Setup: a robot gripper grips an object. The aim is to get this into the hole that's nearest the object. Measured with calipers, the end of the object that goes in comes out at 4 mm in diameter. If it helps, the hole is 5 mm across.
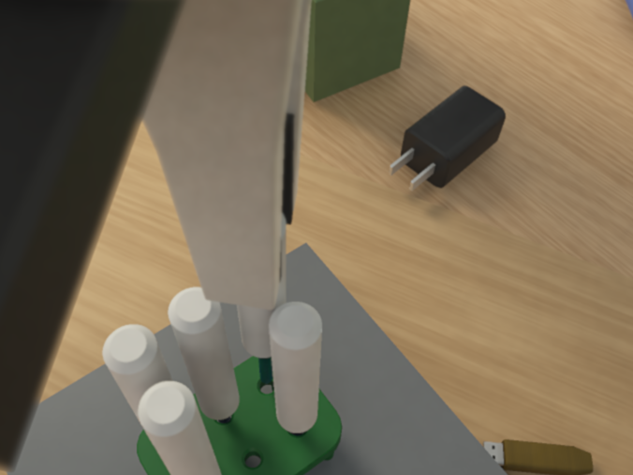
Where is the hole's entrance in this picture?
(267, 385)
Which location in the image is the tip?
(266, 383)
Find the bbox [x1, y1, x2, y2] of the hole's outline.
[259, 378, 274, 392]
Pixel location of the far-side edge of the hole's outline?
(266, 378)
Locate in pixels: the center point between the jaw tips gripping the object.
(253, 245)
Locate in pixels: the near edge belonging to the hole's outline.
(267, 392)
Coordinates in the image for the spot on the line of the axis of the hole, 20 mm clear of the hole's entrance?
(264, 360)
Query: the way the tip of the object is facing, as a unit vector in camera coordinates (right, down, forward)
[0.00, 0.52, 0.85]
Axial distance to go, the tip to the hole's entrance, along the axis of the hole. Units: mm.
2.2 mm
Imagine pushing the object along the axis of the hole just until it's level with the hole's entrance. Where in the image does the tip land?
(267, 386)
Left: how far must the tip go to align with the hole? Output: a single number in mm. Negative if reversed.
0.0
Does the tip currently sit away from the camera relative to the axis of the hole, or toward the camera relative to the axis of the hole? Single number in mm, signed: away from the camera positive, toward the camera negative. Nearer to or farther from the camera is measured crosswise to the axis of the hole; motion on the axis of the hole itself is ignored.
-0.2
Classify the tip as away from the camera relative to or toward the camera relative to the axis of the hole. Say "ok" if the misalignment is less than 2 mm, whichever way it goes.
ok
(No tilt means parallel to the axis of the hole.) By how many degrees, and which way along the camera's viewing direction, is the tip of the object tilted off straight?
3.1° away from the camera
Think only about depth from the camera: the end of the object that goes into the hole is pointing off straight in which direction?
Away from the camera
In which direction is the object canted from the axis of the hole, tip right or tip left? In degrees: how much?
Left, 0.8°
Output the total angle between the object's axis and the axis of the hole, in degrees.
3.2°
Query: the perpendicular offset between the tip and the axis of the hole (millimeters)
0.2 mm
